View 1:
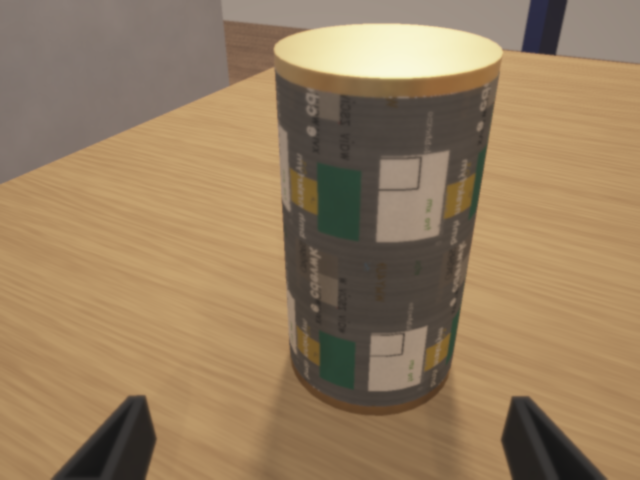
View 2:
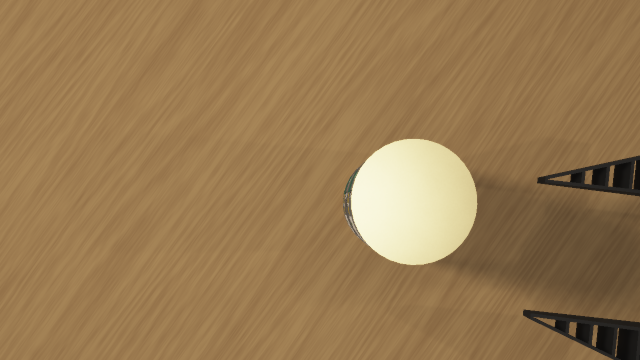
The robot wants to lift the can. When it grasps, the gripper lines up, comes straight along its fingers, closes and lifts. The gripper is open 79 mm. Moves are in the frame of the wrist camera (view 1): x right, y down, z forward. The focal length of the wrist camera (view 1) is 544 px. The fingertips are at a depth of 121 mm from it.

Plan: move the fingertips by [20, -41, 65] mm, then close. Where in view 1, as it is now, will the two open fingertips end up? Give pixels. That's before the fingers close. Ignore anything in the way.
[269, 236] and [501, 235]

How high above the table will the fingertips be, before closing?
61 mm

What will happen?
It's held firmly, and lifts cleanly.

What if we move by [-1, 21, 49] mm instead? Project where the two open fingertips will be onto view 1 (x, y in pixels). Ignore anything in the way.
[196, 433] and [449, 434]

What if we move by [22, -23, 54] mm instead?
[271, 292] and [516, 292]

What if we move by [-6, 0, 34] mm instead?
[166, 379] and [444, 379]

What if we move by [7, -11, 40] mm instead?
[217, 337] and [483, 338]

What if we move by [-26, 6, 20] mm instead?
[76, 416] and [380, 416]
